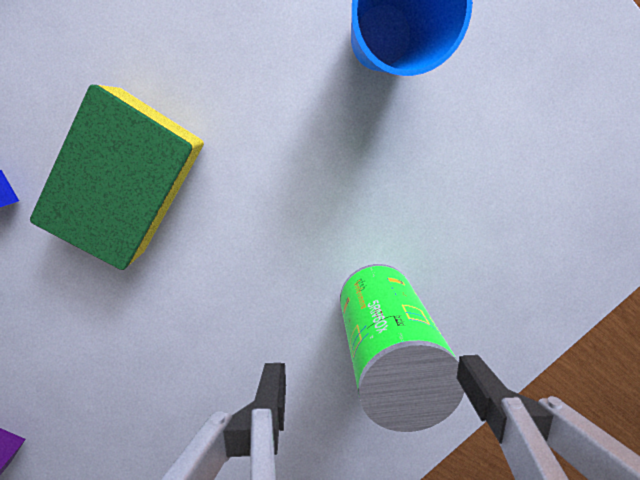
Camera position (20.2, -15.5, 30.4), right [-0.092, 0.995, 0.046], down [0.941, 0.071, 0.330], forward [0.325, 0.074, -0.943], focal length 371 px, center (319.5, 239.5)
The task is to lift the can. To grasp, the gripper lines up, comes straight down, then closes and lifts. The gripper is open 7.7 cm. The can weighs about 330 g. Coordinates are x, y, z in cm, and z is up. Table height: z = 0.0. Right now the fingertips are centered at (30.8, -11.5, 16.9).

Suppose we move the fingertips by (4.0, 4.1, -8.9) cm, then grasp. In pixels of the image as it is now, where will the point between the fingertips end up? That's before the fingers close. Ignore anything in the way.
(398, 336)

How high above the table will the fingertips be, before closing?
8.0 cm

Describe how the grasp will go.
It's held firmly, and lifts cleanly.

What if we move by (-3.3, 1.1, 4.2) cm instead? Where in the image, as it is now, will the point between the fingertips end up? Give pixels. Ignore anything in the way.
(448, 373)

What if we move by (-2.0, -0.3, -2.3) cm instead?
(364, 304)

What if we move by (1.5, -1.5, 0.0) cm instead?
(335, 396)

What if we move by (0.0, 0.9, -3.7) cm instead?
(375, 325)

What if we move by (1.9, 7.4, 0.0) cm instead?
(518, 410)

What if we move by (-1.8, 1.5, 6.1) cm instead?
(475, 462)

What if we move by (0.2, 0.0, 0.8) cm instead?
(375, 386)
